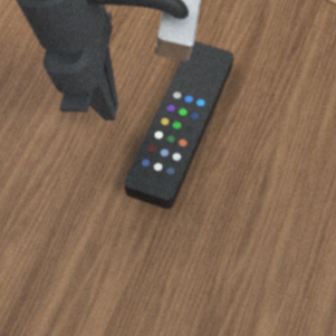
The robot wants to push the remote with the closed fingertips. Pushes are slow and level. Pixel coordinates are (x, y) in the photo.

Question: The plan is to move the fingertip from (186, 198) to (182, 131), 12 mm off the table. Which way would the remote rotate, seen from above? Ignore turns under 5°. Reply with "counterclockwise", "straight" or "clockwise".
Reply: clockwise
